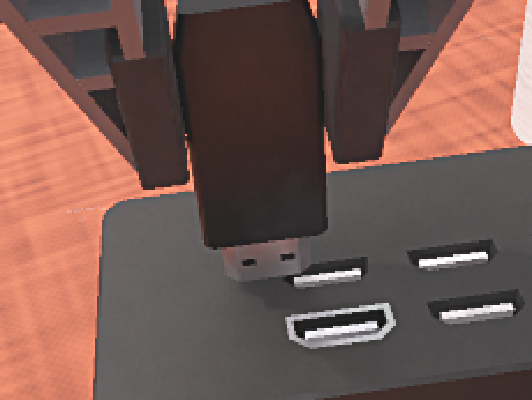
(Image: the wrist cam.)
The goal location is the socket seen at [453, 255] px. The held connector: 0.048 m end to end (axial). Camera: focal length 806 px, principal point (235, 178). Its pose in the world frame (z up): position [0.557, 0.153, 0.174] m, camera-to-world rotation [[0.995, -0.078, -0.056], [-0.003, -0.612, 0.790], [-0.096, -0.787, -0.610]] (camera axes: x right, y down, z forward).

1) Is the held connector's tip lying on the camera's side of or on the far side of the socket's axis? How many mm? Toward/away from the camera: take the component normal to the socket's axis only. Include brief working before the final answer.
Tip at (268, 269), socket at (453, 255)
Gap along the axis ≈ 2.9 mm
Pushed straight in, it lands at (269, 281)
Its miss has a component of 29.3 px towards the camera
Scale that way ≈ 4.24 px/mm
Offset = 29.3 / 4.24 = 6.9 mm
=> Camera's side, 6.9 mm
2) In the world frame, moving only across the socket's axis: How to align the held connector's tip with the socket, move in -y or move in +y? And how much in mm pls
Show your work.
Move right ≈ 30.2 mm, along [0.99, -0.12, 0.00]
Move away from the camera ≈ 6.9 mm, along [0.12, 0.99, 0.00]
y: 30.2 × -0.12 + 6.9 × 0.99 = 3.2 mm
=> +y, 3.2 mm
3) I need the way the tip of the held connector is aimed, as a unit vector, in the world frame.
[0.00, 0.00, -1.00]
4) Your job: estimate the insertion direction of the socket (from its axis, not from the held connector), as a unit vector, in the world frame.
[0.00, 0.00, -1.00]
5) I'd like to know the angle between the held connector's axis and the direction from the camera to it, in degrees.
46 degrees
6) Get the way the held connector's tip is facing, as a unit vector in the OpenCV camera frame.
[0.10, 0.79, 0.61]
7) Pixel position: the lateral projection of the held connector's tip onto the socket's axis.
(455, 242)
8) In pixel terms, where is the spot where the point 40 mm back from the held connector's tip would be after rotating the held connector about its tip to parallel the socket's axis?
(247, 53)
